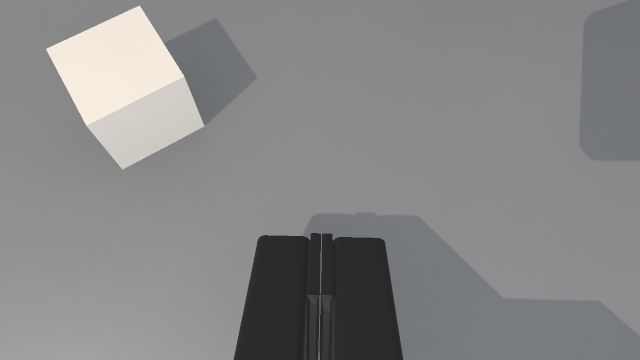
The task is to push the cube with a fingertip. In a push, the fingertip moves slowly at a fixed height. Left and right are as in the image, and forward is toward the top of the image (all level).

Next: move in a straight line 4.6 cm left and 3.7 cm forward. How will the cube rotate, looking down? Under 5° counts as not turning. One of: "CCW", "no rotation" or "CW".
CW

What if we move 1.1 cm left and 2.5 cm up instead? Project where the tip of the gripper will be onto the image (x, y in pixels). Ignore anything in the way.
(255, 233)

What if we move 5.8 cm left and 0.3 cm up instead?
(38, 264)
